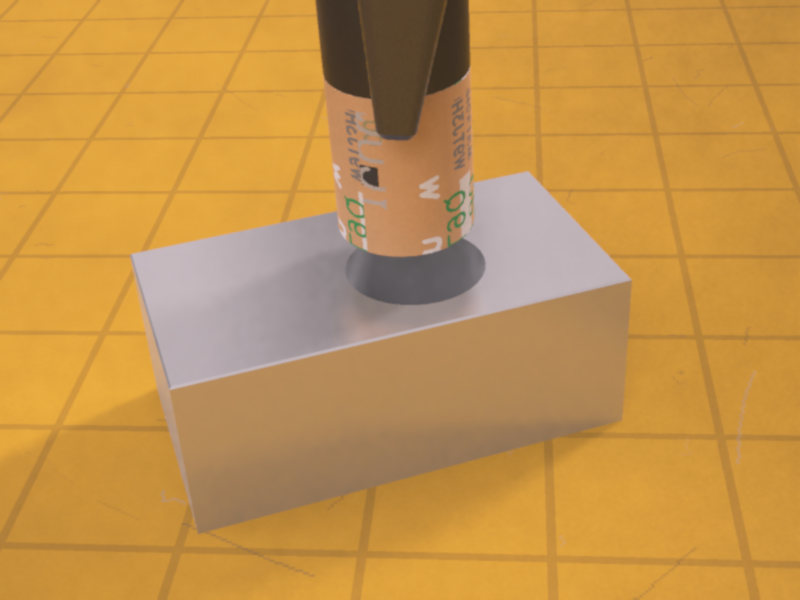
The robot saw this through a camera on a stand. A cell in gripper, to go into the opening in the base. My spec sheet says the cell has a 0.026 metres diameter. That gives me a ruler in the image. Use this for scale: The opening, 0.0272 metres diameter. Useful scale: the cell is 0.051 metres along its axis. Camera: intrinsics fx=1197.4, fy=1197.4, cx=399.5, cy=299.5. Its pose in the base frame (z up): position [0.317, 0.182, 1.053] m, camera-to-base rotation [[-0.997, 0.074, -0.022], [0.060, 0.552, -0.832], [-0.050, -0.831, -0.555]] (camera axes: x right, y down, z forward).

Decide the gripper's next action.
Move the cell 1.2 mm right and 3.3 mm closer to the camera. Then push it straight in.

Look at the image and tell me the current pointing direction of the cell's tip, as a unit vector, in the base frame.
[-0.01, -0.03, -1.00]

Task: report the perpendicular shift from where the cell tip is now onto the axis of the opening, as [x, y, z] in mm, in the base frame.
[-1.1, 3.4, 0.0]

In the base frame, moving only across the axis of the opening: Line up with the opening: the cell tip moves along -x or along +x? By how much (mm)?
-x, 1.1 mm
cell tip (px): [406, 220]
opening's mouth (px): [415, 265]
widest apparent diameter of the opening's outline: 140 px
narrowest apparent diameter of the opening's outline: 75 px
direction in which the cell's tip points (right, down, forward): [0.06, 0.81, 0.58]
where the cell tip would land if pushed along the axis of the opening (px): [408, 257]
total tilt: 2 deg
